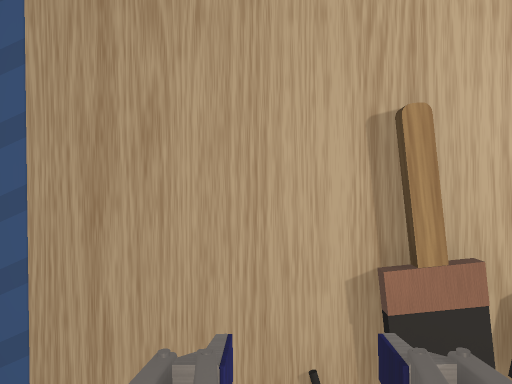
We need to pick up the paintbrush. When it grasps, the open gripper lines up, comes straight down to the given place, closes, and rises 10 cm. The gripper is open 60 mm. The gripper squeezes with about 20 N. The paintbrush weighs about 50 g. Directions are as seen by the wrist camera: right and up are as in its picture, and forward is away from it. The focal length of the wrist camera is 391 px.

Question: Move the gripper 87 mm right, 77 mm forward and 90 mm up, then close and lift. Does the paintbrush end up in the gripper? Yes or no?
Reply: Yes

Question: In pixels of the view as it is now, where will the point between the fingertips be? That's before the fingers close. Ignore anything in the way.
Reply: (431, 156)

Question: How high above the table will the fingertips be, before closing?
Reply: 3 mm
